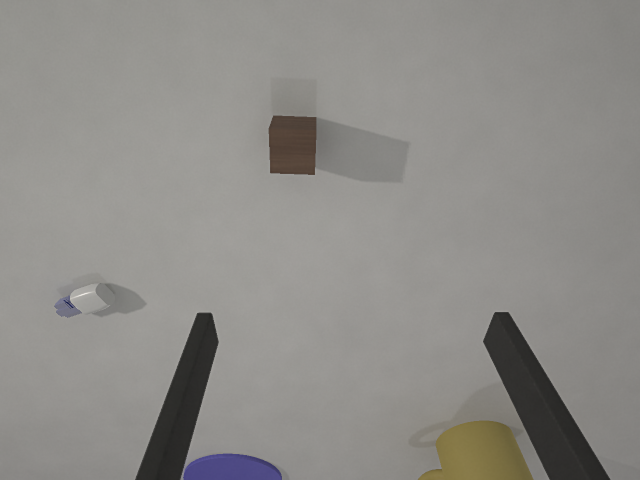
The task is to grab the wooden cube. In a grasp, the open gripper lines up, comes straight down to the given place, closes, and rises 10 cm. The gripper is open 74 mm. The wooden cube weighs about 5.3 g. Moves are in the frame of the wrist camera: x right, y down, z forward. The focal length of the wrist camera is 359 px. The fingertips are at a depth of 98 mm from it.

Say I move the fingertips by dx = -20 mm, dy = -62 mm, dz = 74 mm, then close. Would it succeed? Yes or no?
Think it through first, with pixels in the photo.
Open fingertips: [218, 159] and [372, 160]
Their height above the table: 12 mm
Way in: clear.
The fingers overlap it by 9 mm from their tips.
Width at the pads: 20 mm
Once gripped, the pads press on it head-on.
Weight: about 5.3 g
Center of mass: [293, 144], 7 mm horizontally from the middle of where it's gripped
The pads can hold that.
Answer: Yes
